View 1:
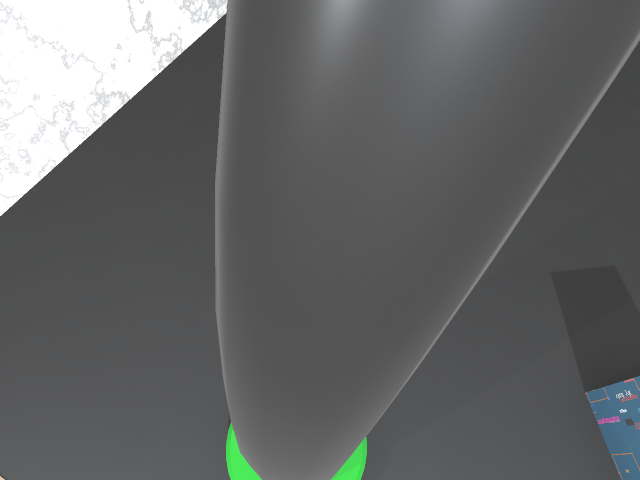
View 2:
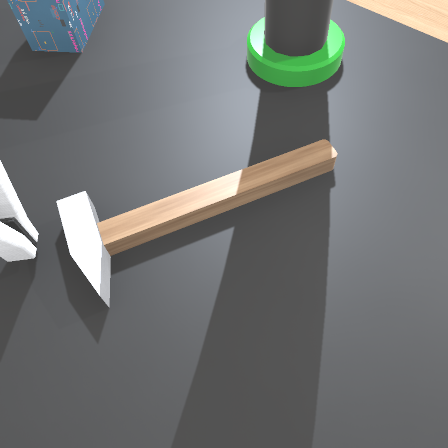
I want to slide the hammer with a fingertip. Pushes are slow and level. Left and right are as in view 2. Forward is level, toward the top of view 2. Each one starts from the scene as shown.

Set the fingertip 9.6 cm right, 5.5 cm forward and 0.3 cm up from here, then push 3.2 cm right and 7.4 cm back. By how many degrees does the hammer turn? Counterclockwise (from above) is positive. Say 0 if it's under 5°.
-53

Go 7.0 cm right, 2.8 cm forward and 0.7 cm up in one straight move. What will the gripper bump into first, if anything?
The hammer

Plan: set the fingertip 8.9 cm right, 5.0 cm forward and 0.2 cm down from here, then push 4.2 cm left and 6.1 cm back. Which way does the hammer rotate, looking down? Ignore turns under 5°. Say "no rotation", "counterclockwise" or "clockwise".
clockwise

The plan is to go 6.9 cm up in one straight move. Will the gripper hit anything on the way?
No

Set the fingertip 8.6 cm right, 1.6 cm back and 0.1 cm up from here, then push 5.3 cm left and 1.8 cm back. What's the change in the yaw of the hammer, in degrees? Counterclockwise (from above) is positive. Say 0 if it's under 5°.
-43

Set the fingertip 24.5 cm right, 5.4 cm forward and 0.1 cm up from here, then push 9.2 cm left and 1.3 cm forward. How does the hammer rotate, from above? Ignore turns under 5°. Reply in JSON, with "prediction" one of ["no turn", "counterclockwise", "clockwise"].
{"prediction": "counterclockwise"}
